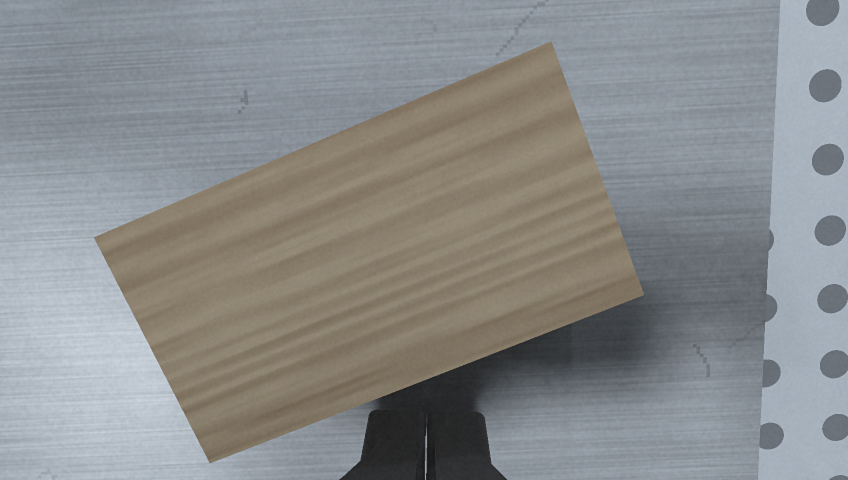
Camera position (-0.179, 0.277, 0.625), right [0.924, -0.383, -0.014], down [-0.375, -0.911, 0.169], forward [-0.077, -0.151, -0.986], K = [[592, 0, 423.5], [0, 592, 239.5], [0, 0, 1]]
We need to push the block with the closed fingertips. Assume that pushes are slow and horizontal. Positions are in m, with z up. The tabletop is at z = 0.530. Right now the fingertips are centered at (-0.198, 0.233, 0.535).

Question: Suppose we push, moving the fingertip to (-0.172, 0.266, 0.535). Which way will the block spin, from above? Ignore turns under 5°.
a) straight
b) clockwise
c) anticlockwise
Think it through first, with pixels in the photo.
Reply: The push goes from (426, 437) to (505, 191).
In the photo, it goes mostly up.
The center of mass is at (382, 239). Projected to the push's height, it's at (389, 226).
The push's line passes right of the center of mass.
Pushing up, right of the center of mass, turns it counterclockwise.
Answer: c
